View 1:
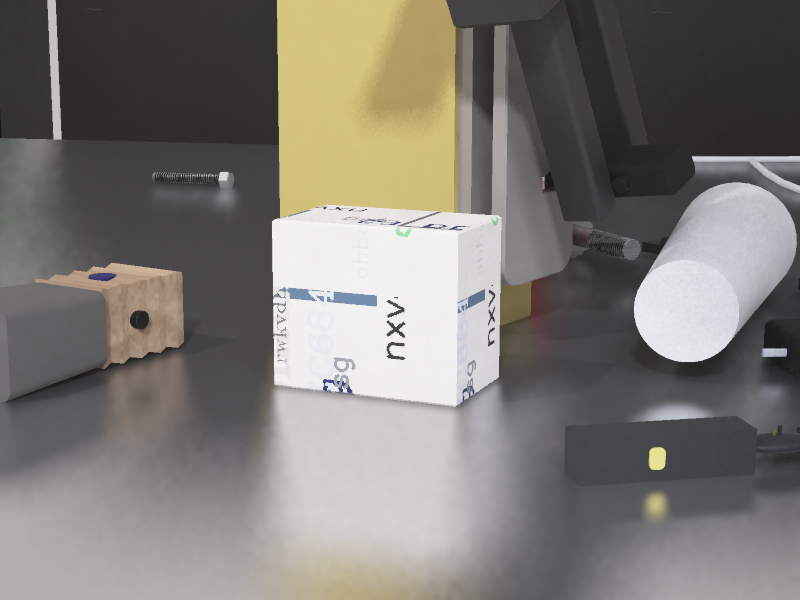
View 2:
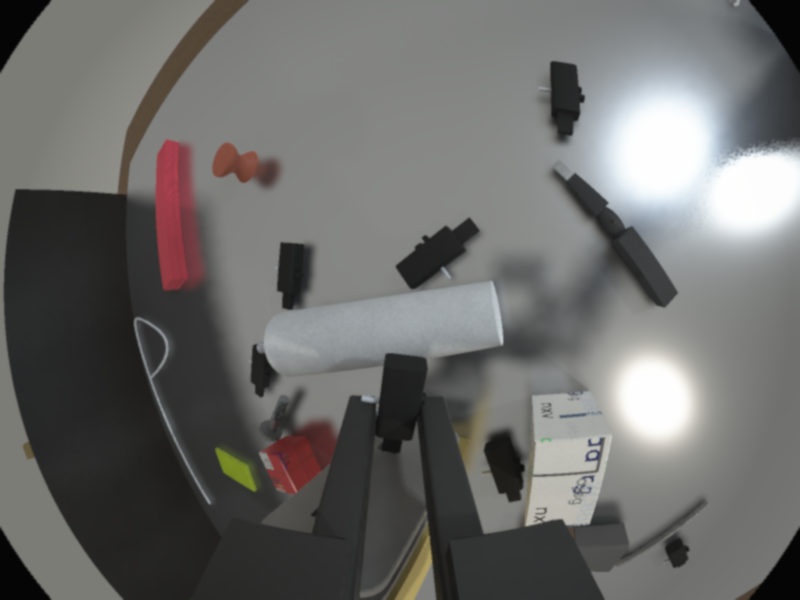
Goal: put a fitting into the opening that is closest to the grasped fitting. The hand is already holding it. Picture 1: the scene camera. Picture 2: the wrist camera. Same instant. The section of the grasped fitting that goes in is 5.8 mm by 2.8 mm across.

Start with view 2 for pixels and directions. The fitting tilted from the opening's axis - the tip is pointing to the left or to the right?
left
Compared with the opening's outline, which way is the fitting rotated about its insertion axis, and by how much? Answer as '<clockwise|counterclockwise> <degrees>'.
counterclockwise 23
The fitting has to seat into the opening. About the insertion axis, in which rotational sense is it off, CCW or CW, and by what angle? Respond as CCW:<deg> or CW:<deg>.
CCW:23
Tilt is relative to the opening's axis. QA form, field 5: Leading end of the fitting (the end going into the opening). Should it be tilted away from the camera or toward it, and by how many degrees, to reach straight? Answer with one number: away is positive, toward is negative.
-10°
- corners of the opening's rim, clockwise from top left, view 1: (543, 177), (557, 174), (557, 190), (543, 193)
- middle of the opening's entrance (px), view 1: (550, 183)
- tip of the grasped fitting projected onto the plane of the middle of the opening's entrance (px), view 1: (546, 175)
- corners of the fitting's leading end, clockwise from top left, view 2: (382, 445), (400, 447), (400, 453), (381, 451)
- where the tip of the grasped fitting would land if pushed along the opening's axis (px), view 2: (390, 453)
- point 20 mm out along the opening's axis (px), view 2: (391, 394)
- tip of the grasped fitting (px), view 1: (553, 175)
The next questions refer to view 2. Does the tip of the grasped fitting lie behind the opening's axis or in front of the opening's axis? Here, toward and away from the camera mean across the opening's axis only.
in front
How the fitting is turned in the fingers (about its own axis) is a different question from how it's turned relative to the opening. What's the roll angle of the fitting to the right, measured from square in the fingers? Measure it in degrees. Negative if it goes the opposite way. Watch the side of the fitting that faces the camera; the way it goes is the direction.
-2
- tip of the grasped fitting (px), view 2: (390, 449)
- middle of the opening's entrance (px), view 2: (388, 448)
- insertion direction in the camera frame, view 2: [-0.05, 0.99, 0.12]
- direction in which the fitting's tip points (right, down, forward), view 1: [-0.73, -0.01, 0.68]
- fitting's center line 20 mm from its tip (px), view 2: (399, 400)
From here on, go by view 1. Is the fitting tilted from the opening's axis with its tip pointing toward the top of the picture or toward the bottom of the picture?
down
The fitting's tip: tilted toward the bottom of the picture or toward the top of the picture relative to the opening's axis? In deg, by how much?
6 deg down
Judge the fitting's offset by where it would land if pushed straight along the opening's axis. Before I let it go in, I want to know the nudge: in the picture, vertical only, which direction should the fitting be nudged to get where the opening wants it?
Down
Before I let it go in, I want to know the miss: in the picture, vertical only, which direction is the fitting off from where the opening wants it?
Up
